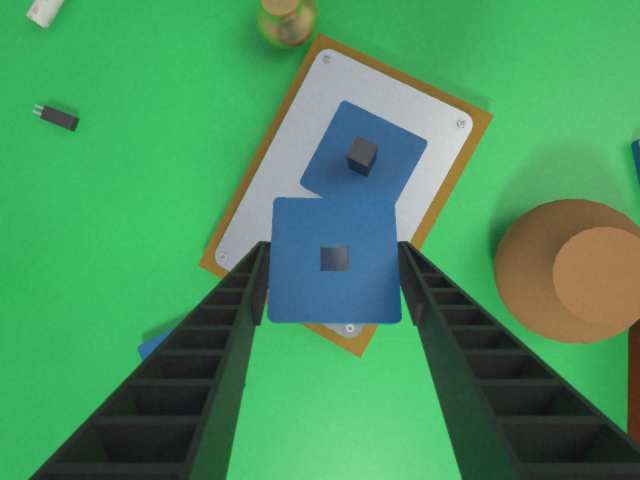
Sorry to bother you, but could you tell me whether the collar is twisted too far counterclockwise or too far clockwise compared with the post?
Counterclockwise

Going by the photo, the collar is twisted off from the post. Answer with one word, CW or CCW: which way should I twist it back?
CW

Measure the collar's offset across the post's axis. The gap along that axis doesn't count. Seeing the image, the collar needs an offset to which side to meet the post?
The right

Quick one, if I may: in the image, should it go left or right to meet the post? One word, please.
right

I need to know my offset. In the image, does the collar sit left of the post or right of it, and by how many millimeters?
Left of it, 10 mm

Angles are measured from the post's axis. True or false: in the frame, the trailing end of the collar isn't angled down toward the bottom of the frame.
True

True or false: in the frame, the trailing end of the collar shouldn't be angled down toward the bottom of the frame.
False

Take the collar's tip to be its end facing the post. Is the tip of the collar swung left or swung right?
It's swung left.

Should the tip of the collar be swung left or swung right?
It should be swung right.

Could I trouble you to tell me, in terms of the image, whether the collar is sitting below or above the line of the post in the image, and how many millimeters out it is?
Below, 44 mm

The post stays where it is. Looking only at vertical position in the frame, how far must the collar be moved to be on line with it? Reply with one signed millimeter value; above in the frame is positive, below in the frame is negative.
+44 mm
